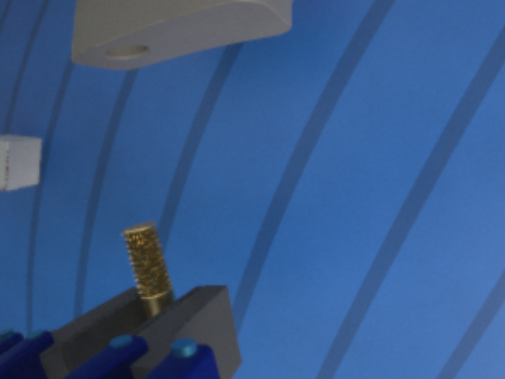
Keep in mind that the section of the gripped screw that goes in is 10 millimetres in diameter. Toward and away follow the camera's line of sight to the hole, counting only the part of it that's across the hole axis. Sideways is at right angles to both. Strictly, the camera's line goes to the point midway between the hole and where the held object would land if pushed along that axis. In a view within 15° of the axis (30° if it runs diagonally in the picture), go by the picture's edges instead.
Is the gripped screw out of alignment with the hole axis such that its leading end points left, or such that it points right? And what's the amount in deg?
left, 5°
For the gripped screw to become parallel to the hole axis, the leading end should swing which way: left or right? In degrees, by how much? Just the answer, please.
right, 5°
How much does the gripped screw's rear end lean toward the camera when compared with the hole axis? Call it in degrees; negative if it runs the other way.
-2
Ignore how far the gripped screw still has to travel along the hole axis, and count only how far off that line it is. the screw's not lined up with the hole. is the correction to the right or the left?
to the left
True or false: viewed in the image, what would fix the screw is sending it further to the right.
False
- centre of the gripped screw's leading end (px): (138, 226)
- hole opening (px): (126, 52)
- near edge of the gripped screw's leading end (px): (139, 228)
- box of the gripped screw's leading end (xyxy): [122, 220, 155, 232]
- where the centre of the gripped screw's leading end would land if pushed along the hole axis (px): (130, 53)
